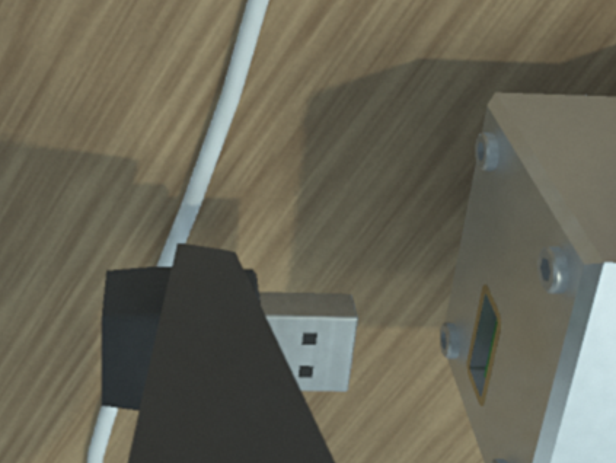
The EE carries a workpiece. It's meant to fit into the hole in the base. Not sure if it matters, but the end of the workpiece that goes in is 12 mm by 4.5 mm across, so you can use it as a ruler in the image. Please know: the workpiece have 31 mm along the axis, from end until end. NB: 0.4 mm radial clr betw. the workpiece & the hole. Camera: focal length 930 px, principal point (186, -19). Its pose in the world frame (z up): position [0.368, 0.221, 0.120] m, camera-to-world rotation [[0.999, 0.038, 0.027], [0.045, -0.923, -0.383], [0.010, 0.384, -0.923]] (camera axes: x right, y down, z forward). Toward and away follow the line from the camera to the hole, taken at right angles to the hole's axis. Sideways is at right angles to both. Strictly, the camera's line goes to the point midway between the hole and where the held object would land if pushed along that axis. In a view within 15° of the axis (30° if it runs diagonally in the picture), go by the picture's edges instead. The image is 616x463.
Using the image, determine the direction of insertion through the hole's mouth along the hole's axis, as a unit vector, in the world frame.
[1.00, 0.00, 0.00]

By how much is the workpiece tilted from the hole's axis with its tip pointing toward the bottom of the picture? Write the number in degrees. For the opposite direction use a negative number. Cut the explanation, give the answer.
0

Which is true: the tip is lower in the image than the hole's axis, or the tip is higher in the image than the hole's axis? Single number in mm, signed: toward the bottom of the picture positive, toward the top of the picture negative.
0.1

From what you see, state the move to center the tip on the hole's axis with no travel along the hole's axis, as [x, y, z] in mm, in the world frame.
[0.0, 0.0, -0.2]
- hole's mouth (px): (483, 345)
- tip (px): (350, 342)
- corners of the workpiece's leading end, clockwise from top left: (352, 292), (358, 318), (348, 392), (342, 365)
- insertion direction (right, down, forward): [1.00, 0.04, 0.03]
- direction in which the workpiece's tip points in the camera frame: [1.00, 0.03, 0.02]
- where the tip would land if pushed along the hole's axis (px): (484, 346)
